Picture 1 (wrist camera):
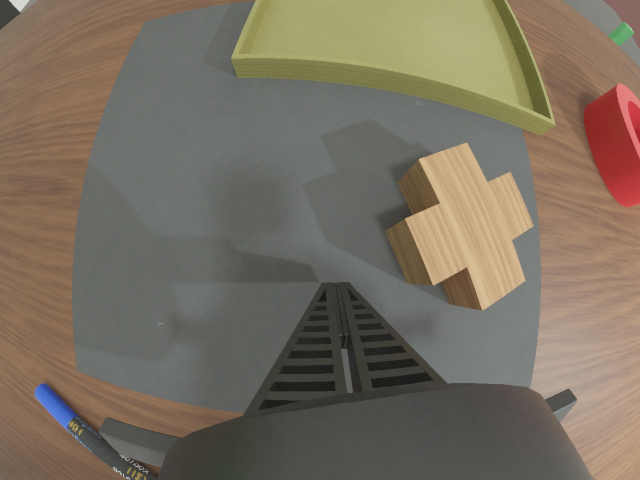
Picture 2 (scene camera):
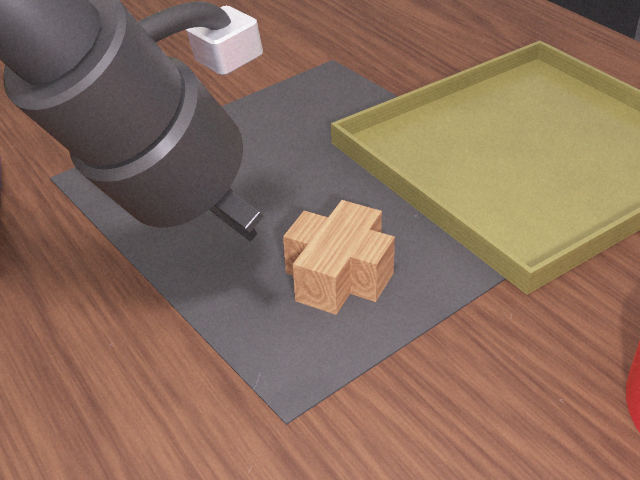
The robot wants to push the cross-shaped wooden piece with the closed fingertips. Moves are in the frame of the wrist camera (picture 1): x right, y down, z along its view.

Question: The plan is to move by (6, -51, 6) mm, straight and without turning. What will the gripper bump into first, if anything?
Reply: Nothing
